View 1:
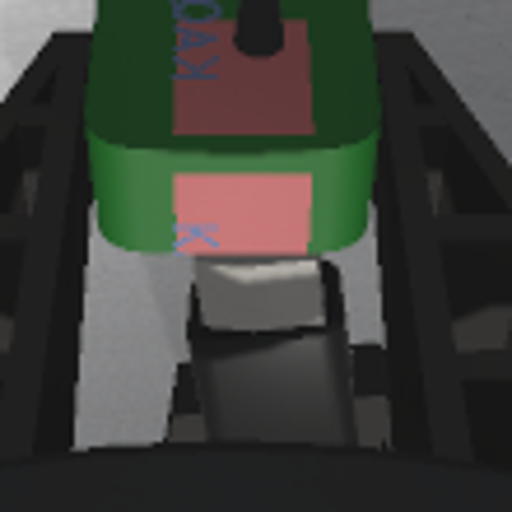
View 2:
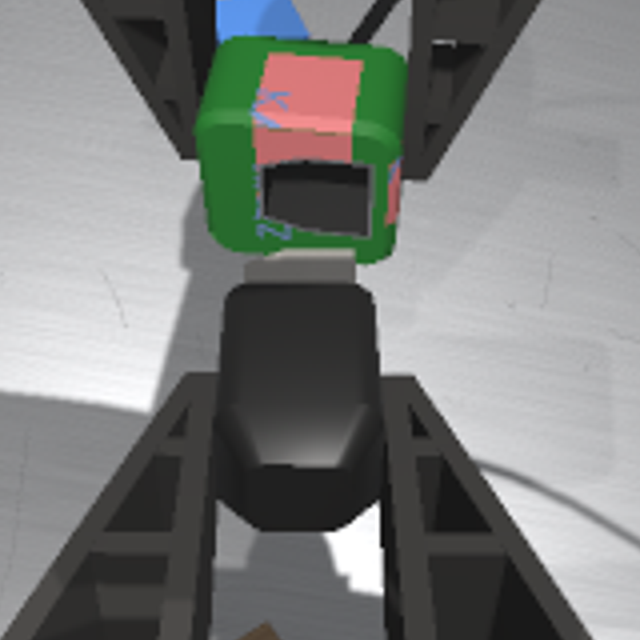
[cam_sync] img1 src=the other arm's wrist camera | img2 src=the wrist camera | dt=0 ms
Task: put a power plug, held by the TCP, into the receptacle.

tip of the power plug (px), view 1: (253, 232)
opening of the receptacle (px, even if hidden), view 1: (256, 154)
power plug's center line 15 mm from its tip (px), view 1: (270, 338)
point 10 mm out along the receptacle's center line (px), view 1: (255, 216)
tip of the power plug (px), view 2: (299, 292)
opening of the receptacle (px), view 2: (315, 197)
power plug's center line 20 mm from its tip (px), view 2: (299, 390)
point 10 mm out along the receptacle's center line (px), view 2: (305, 254)
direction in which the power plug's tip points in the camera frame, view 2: [0.01, -0.69, 0.72]
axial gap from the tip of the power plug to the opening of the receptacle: 15.0 mm
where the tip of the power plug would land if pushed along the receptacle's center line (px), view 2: (315, 205)
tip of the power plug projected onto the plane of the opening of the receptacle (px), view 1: (255, 141)
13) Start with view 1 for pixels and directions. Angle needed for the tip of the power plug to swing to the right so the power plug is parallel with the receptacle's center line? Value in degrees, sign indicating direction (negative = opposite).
+8.6
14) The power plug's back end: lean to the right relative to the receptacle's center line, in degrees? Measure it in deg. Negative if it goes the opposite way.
+8.6
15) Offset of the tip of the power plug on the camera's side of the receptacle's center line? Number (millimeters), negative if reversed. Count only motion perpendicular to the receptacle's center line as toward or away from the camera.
-1.9
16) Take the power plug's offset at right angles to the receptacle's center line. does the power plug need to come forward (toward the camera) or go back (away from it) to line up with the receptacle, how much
forward, 1.9 mm
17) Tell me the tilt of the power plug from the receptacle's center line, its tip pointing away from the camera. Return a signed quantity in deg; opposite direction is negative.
+19.2
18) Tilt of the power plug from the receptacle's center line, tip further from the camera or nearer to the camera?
further
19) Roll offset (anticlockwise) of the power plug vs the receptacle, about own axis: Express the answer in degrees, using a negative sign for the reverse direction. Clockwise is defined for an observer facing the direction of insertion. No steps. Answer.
0.0
